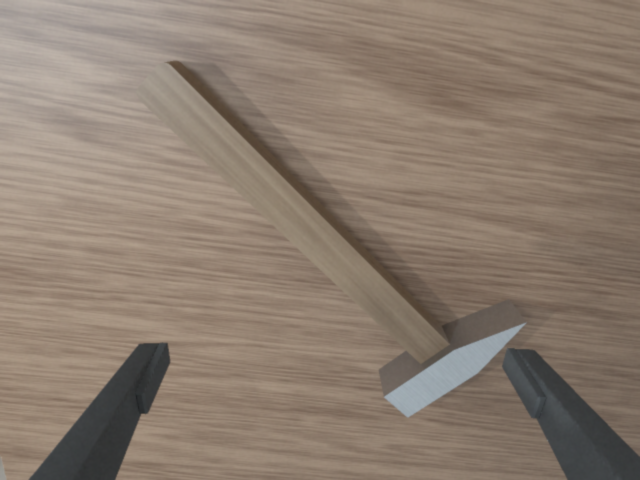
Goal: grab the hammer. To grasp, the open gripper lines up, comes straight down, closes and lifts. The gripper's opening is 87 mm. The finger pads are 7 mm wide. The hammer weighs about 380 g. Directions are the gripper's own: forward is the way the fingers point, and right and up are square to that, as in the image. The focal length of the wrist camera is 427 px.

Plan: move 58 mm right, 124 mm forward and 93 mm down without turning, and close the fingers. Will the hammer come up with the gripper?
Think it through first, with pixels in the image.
Open fingertips: (342, 338) and (482, 341)
Their height above the table: 8 mm
Way in: a finger hits the hammer at (494, 355).
Answer: No

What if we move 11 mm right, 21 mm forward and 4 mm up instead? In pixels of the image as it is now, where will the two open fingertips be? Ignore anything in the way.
(226, 293) and (513, 298)

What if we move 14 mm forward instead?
(185, 318) and (484, 323)

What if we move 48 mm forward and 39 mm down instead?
(217, 349) and (434, 352)

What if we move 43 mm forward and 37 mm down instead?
(214, 354) and (438, 358)

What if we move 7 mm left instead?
(144, 351) and (479, 356)
